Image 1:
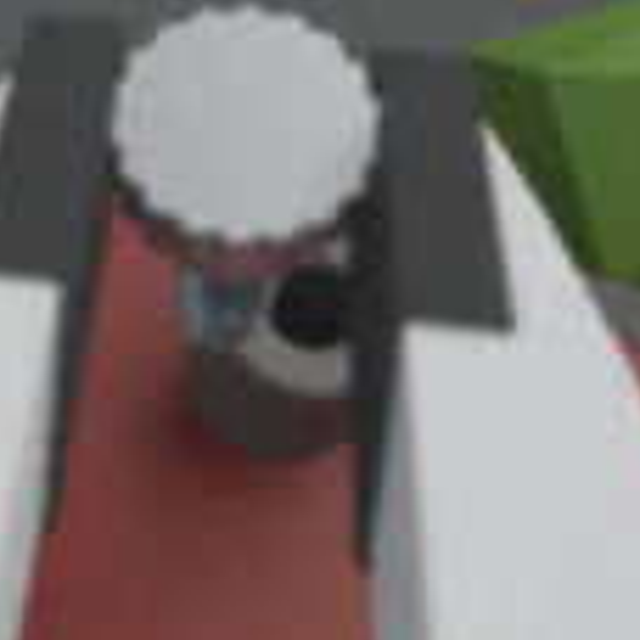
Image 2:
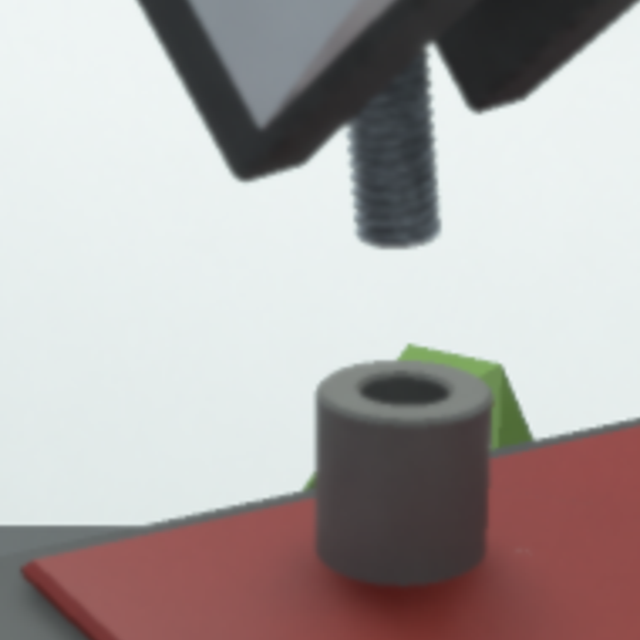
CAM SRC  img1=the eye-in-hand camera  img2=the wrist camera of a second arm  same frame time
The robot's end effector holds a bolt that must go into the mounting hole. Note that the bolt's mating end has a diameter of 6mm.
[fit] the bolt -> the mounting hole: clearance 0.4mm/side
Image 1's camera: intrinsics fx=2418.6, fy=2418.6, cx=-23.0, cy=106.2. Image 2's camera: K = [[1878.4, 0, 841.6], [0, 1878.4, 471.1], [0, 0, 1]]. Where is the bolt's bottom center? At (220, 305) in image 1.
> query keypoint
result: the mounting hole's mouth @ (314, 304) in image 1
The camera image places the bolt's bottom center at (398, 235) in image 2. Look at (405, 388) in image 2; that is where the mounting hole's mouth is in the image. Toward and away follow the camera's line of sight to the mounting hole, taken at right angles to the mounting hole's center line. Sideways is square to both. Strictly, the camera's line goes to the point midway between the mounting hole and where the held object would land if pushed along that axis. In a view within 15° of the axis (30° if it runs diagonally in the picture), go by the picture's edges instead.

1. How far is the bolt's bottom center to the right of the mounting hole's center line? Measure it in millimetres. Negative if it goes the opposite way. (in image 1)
-5.5

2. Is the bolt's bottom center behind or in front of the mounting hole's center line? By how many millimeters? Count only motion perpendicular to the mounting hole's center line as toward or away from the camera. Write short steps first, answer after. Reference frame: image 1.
Image 1: bottom at (220, 305), mounting hole at (314, 304)
Image 2: bottom at (398, 235), mounting hole at (405, 388)
Let g be the gap along the axis, d the offset away from image 1's camera, and s the offset to the right in image 1
s ≈ -5.5 mm
In image 1 it looks -2.7 mm out along the axis: 0.45 g + 0.89 d + 0.03 s = -2.7
In image 2 it looks 10.5 mm out along the axis: 0.93 g + 0.33 d + 0.14 s = 10.5
Solving: g = 16.0 mm, d = -10.9 mm
Final answer: 10.9 mm in front

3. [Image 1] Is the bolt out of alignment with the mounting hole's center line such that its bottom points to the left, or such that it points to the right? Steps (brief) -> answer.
Bottom at (220, 305)
20 mm back along its center line: (240, 150)
If it were straight, that would be at (282, 159)
The difference has a component of 41.7 px to the left
At about 18.44 px/mm, that's 41.7 / 18.44 = 2.3 mm
Its top leans asin(2.3 / 20) = 7° that way, so its bottom points to the right
Final answer: right
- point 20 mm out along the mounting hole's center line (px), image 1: (380, 176)
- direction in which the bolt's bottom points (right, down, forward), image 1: [0.03, 0.49, 0.87]
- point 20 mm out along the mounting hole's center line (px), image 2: (411, 134)
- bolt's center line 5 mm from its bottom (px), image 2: (393, 165)
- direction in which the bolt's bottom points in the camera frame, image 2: [-0.03, 0.88, 0.47]
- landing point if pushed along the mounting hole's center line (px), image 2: (394, 448)
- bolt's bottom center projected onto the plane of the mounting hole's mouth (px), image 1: (180, 398)
